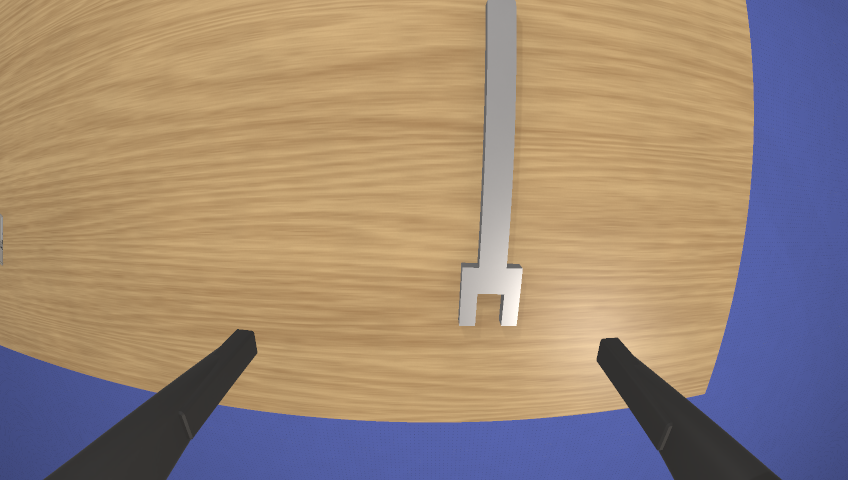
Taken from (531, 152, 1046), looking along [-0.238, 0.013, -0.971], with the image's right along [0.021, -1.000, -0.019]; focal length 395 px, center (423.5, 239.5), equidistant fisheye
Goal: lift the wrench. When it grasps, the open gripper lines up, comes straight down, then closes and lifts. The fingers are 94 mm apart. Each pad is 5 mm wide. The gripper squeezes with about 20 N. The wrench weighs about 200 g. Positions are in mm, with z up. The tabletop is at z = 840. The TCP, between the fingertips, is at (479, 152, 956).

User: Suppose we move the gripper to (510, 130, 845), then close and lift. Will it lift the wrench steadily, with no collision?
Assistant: Yes
